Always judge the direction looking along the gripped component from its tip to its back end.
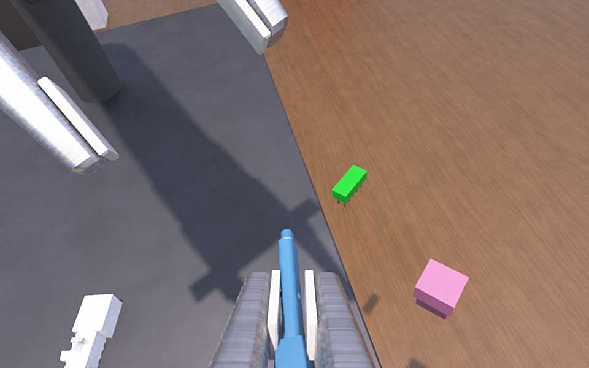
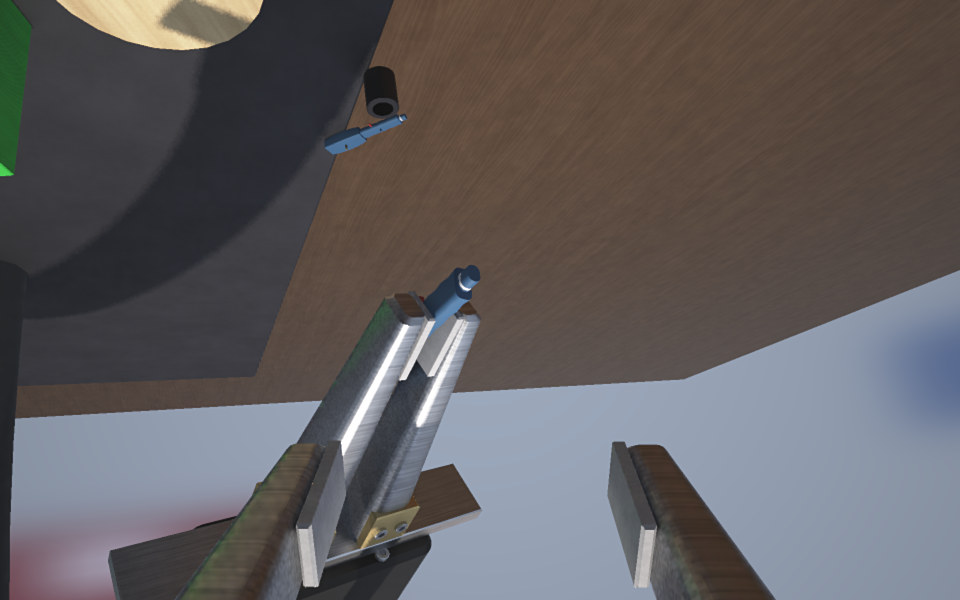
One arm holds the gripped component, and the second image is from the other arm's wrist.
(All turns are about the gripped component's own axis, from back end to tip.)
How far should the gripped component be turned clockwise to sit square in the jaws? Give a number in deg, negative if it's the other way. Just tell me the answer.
-16
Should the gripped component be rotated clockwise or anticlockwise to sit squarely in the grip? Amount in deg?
Anticlockwise, 16 degrees
